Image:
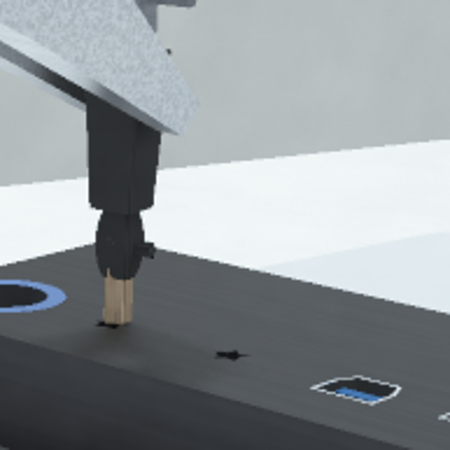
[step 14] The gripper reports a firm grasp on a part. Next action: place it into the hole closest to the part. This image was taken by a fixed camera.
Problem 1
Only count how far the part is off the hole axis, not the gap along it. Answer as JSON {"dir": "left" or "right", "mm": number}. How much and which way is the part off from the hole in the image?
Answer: {"dir": "right", "mm": 1}
